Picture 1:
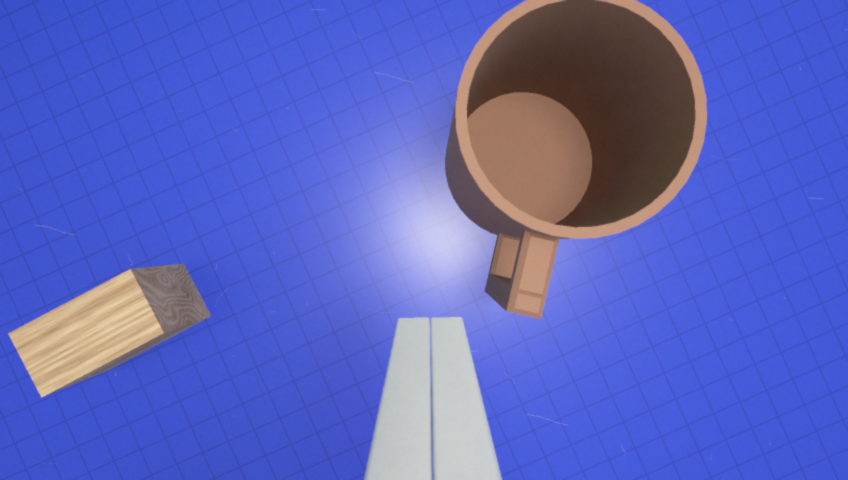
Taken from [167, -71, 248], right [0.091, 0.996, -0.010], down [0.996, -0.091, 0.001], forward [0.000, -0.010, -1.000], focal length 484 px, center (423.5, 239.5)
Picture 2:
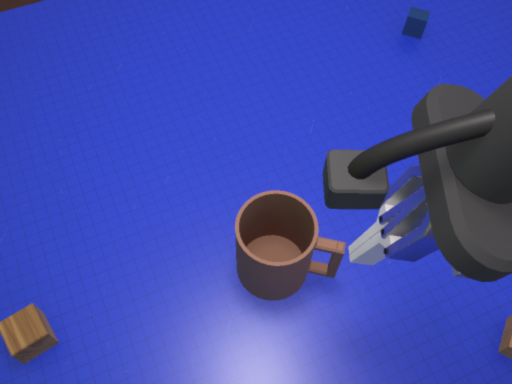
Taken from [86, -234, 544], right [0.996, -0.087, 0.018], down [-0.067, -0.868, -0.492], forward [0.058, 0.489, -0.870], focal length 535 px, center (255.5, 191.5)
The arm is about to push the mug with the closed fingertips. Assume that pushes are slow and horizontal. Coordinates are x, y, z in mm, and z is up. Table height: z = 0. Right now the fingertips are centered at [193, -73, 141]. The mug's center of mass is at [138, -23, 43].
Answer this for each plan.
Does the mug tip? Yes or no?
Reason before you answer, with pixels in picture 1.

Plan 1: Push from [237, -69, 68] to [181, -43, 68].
Center of mass: [536, 161]
Path: [451, 428] to [507, 270]
The push is 68 mm up, and the edge of the base is 44 mm past the center of mass.
Tipping takes table friction over about 0.6, and most tables have less.
Answer: No
